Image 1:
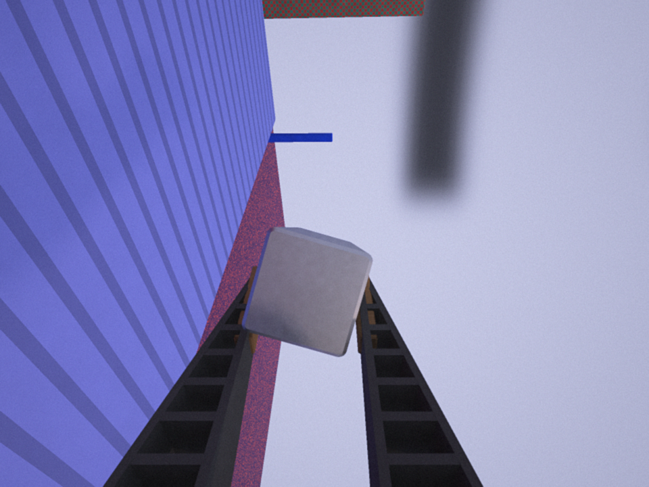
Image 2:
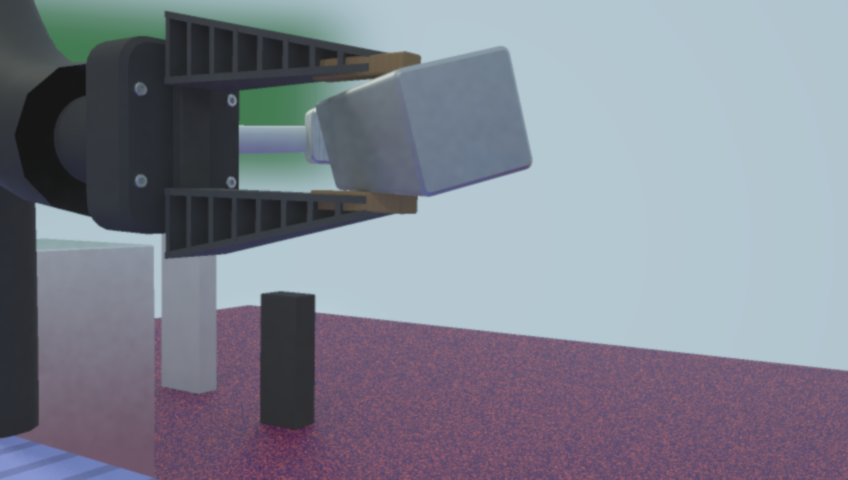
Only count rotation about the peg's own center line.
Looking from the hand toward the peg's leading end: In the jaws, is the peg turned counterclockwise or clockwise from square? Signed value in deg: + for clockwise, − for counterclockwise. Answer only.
15.9

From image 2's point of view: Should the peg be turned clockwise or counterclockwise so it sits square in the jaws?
clockwise

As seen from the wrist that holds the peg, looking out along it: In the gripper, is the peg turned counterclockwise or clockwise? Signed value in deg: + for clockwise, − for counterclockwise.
15.9

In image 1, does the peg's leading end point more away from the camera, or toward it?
away
